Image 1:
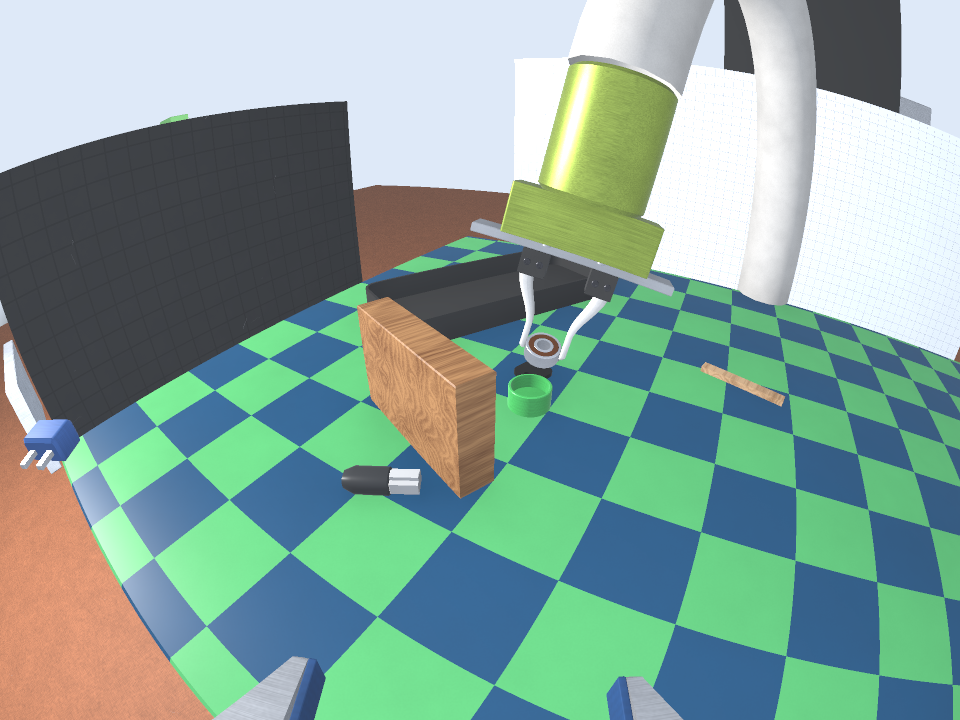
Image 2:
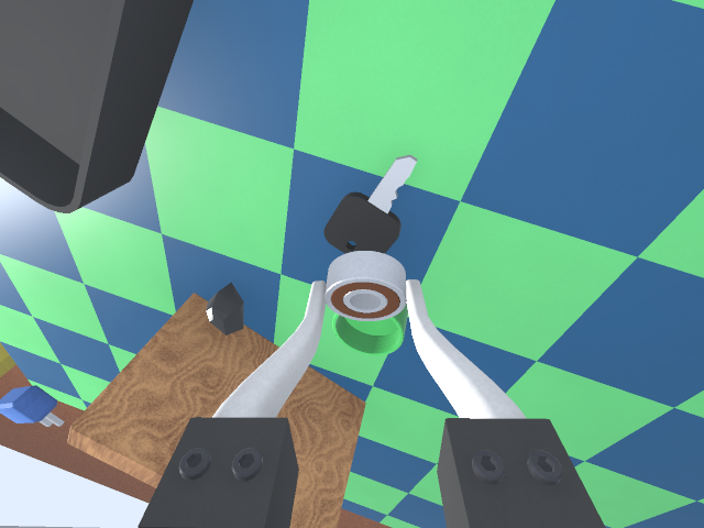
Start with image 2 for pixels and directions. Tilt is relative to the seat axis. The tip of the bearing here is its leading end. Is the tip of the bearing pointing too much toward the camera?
Yes

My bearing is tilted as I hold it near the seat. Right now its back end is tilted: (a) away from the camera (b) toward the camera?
a

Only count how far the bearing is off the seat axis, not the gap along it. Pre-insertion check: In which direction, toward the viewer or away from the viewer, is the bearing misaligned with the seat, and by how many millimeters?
Toward the viewer, 30.8 mm

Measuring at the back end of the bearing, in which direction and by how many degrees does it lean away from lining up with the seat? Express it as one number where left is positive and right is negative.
-12°

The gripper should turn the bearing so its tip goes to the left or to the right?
So the tip goes to the right.

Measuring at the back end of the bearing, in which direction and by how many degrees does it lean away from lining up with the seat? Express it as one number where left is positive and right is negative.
-12°
